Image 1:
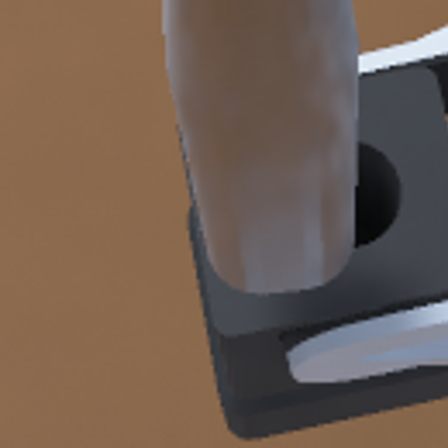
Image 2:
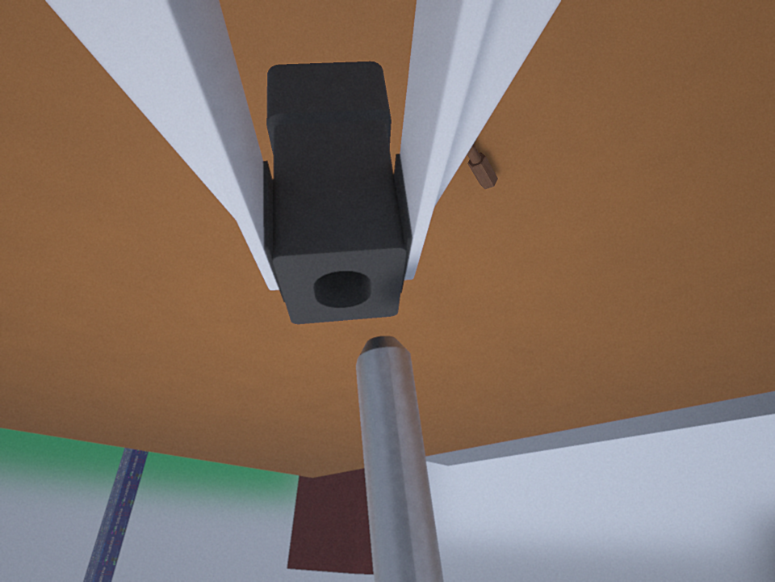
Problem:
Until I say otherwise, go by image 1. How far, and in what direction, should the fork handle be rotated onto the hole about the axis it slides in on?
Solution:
6 degrees counterclockwise
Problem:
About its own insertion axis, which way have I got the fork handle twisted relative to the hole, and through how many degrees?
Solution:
Clockwise, through 6 degrees.
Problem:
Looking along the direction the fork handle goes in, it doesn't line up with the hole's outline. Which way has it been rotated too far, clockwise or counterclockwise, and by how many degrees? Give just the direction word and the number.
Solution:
clockwise 6
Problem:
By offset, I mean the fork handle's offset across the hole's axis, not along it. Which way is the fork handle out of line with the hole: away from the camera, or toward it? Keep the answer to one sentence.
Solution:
It is out of line toward the camera.
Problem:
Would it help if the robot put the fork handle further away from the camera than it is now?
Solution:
Yes
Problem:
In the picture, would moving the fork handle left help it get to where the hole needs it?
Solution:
No
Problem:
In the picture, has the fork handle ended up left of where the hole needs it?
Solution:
Yes
